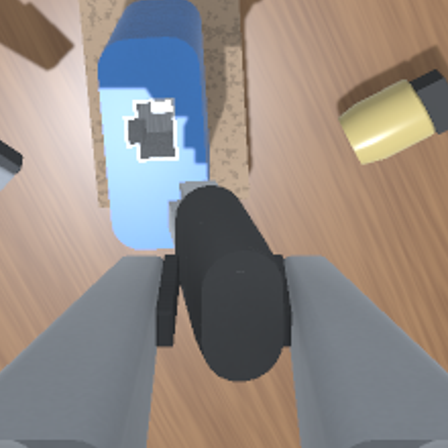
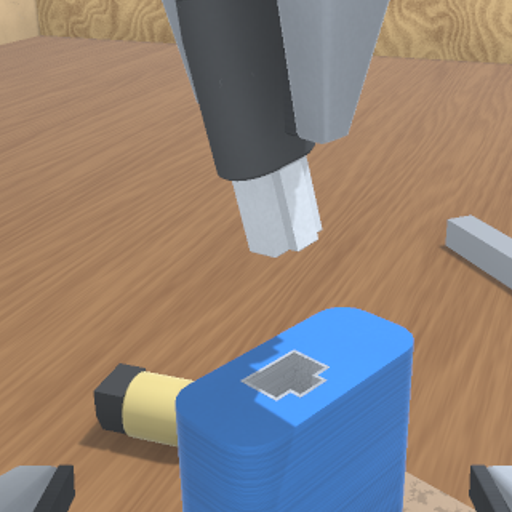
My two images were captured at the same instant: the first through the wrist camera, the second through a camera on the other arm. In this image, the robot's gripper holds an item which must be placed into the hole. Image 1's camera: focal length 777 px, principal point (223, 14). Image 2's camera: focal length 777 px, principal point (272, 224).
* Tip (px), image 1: (197, 211)
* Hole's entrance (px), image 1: (155, 130)
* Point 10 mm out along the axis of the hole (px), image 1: (152, 148)
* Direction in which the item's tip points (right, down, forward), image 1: [-0.16, -0.06, 0.98]
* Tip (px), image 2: (286, 241)
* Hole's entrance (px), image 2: (285, 374)
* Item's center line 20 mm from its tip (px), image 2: (261, 133)
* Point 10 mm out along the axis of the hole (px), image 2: (285, 322)
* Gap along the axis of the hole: 19.2 mm
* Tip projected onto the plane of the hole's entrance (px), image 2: (287, 336)
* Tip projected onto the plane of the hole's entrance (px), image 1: (198, 169)
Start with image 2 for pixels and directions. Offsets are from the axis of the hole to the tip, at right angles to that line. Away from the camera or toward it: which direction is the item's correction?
Toward the camera.
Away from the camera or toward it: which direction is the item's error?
Away from the camera.
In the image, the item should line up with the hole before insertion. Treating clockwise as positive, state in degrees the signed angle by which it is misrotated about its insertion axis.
+3°
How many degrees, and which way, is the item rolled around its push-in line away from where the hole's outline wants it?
3° clockwise.
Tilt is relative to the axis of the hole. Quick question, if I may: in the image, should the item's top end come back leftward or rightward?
It should come back 12° rightward.
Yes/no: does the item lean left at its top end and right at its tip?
yes
